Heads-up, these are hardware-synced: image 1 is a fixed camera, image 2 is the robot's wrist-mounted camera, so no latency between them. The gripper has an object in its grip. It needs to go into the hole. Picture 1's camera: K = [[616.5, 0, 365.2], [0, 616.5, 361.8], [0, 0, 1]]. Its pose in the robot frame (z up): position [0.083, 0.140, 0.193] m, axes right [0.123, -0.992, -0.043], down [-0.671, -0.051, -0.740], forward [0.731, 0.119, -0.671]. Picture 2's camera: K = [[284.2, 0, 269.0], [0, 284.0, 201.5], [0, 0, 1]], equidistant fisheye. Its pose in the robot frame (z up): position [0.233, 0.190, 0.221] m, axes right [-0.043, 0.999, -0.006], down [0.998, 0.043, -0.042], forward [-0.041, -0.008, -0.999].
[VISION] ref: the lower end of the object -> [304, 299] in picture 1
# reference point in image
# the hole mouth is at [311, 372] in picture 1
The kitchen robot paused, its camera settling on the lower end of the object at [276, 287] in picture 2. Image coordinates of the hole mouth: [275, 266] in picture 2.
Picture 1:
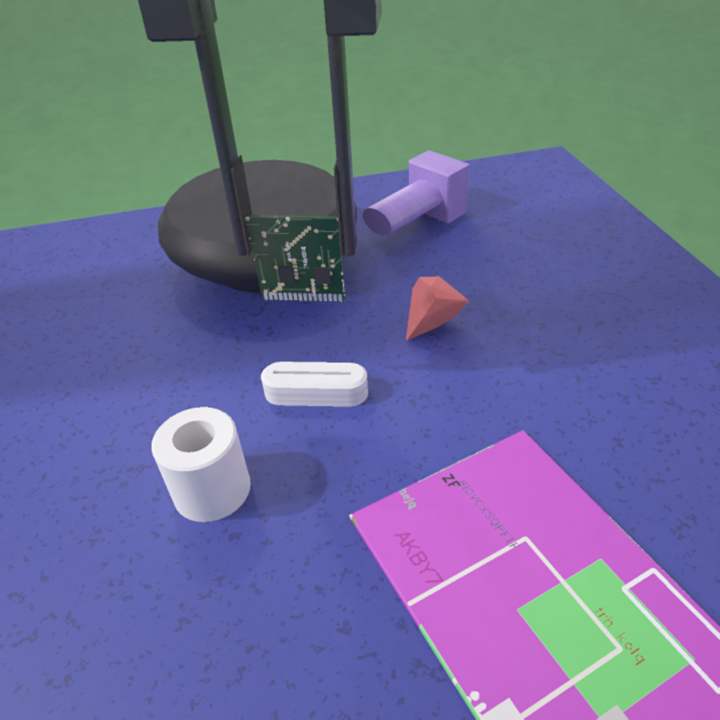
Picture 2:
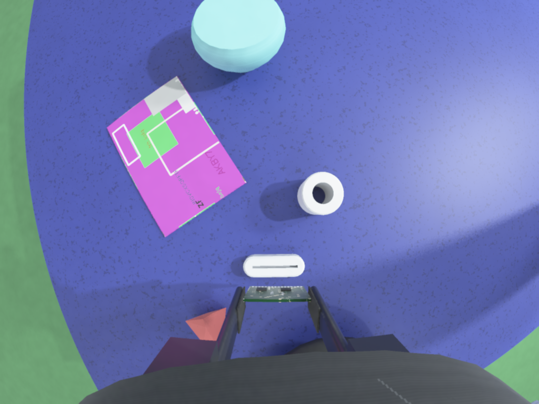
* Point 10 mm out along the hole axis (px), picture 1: [309, 355]
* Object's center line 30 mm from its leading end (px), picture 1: [295, 238]
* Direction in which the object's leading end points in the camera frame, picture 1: [0.04, 0.67, 0.74]
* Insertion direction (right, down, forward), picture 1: [0.04, 0.74, 0.67]
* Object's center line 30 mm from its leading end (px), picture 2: [277, 296]
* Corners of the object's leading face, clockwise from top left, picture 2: [250, 286], [303, 286], [303, 288], [250, 288]
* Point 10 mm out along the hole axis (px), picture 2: [275, 269]
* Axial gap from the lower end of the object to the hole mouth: 33.9 mm
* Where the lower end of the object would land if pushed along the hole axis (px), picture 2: [275, 276]
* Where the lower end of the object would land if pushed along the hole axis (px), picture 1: [312, 362]

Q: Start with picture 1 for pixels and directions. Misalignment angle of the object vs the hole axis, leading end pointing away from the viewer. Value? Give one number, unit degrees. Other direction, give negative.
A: 5

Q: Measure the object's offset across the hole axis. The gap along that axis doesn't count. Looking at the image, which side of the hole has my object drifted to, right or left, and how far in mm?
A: Right, 1.0 mm

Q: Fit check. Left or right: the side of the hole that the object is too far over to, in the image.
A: Right

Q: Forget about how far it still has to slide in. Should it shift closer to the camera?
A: Yes

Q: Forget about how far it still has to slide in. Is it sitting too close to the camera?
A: No
